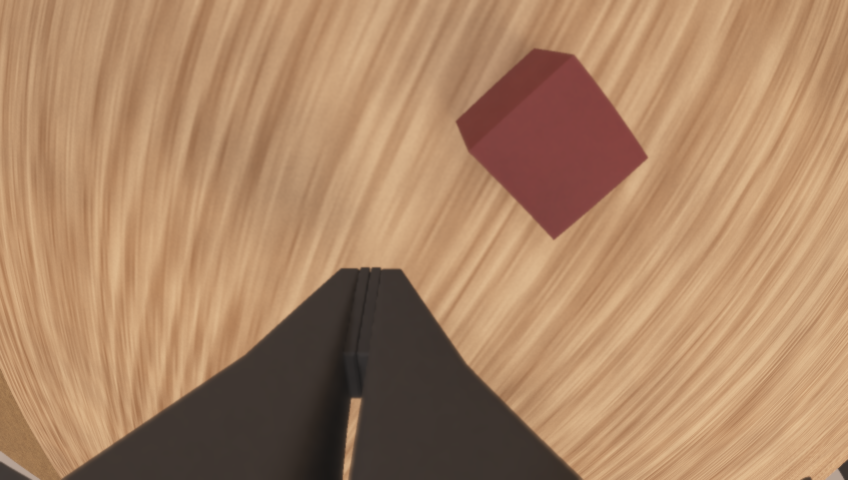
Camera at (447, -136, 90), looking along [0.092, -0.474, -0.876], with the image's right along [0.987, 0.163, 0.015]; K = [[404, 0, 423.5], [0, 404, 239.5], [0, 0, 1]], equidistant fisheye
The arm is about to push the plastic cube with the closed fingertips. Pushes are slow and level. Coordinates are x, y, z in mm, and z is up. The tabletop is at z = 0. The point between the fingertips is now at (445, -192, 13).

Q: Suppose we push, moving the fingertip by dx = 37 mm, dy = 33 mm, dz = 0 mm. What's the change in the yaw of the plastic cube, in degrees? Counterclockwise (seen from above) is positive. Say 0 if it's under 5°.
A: 44
